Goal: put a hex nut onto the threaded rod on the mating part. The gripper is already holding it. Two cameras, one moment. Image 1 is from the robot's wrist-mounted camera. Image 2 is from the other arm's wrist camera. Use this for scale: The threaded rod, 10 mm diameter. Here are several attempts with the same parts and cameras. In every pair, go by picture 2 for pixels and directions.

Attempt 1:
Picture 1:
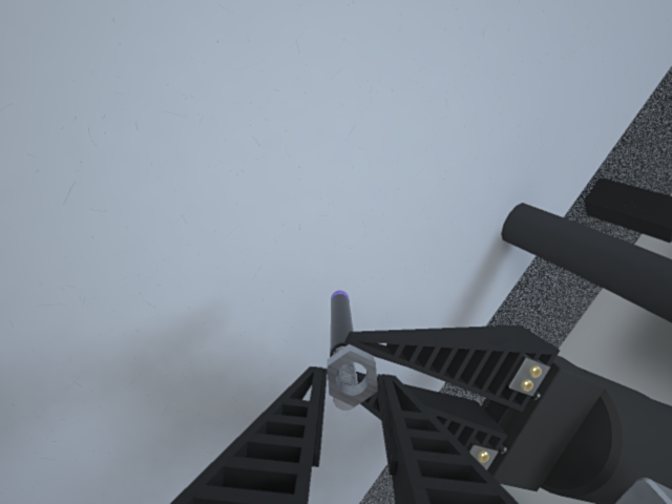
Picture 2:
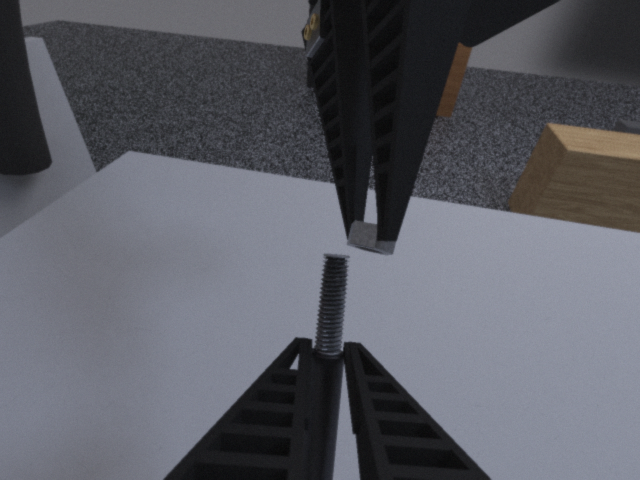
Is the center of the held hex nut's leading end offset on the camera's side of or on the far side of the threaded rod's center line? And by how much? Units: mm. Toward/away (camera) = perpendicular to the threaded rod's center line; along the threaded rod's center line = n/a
Far side, 5.4 mm

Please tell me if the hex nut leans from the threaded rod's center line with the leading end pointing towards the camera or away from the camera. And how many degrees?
Towards, 6°

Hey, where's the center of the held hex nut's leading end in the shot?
(368,249)

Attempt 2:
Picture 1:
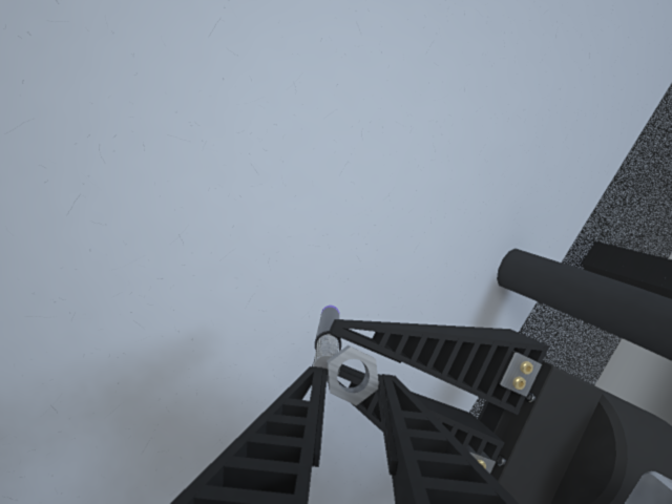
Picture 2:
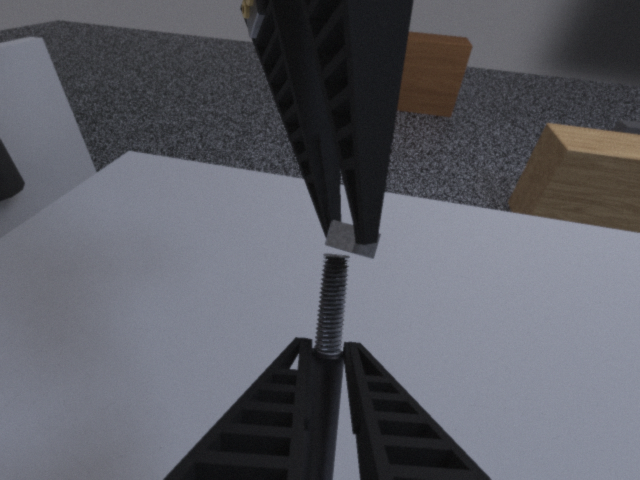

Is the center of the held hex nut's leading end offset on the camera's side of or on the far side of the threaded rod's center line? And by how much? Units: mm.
Camera's side, 7.6 mm

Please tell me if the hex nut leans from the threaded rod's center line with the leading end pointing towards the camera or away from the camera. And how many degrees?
Towards, 1°

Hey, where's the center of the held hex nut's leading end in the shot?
(348,251)
